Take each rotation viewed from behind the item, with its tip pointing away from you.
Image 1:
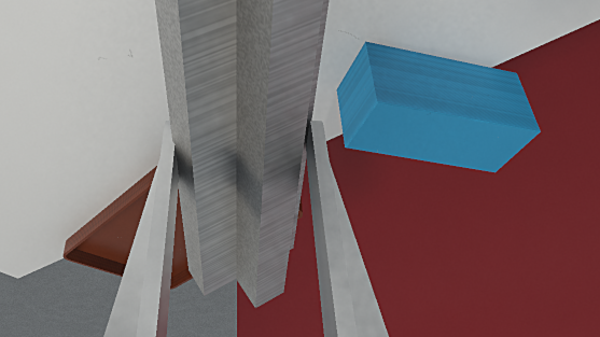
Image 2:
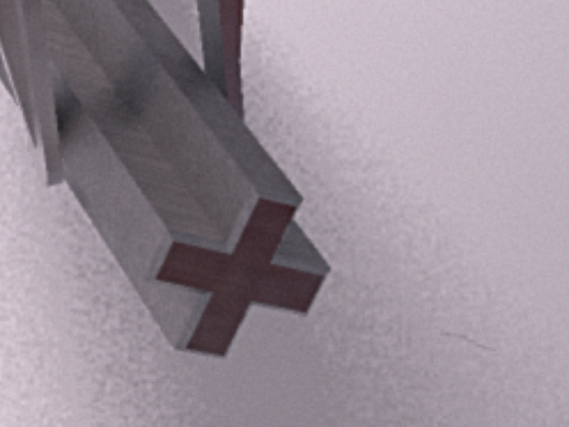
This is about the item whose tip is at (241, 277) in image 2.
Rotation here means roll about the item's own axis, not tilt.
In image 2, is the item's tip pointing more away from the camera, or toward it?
Toward

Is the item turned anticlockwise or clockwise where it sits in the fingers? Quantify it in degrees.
31° anticlockwise

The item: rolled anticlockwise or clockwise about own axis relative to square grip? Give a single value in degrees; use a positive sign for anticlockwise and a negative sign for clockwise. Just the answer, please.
31
